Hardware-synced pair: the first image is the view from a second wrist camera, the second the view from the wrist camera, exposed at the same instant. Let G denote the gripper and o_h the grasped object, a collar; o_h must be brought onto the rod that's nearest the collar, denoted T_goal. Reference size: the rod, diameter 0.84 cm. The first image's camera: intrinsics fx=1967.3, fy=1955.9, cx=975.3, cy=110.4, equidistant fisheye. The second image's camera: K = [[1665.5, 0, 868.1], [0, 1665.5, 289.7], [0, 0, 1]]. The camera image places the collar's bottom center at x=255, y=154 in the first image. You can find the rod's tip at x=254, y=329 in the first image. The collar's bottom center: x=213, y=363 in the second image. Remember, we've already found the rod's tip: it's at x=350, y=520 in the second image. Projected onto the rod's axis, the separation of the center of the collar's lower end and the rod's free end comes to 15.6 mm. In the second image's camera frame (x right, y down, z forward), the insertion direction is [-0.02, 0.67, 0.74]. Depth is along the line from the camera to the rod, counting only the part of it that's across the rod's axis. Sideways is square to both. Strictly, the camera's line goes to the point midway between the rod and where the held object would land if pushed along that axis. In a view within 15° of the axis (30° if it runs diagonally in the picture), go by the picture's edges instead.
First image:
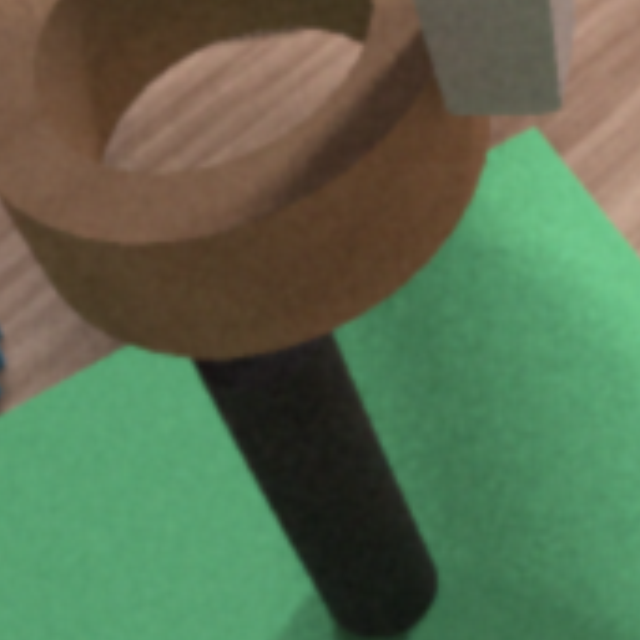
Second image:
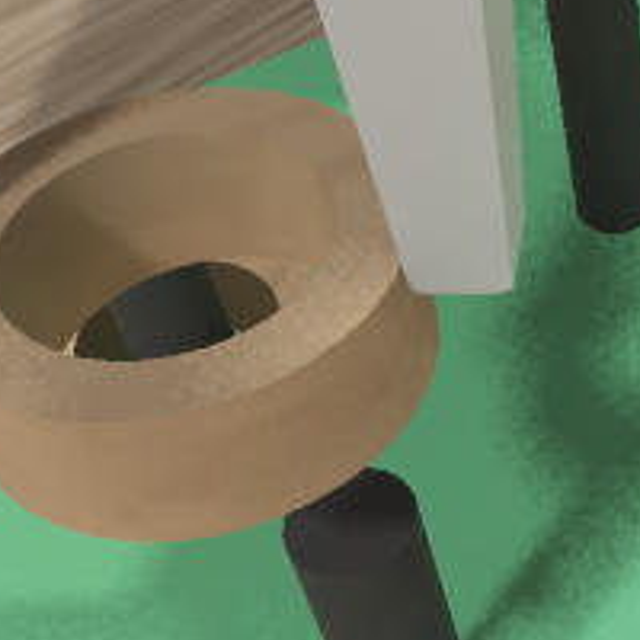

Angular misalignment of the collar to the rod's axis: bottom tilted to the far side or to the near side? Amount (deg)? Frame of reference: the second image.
1° to the near side
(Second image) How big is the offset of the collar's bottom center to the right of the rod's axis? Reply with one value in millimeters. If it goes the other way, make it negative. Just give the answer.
-3.9
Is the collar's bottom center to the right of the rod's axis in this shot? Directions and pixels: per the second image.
No
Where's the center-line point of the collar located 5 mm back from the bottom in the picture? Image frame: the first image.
x=227, y=92
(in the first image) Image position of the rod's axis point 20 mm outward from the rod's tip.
x=151, y=99
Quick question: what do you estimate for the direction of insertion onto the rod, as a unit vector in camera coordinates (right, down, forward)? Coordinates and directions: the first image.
[-0.02, 0.66, 0.75]
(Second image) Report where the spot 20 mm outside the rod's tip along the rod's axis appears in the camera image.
x=274, y=310
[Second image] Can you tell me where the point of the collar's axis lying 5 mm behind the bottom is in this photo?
x=191, y=301
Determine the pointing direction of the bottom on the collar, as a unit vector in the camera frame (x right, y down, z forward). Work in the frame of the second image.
[-0.03, 0.70, 0.71]
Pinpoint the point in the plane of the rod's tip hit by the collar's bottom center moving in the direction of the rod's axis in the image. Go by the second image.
x=280, y=522
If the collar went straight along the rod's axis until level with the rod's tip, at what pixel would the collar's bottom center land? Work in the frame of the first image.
x=326, y=330
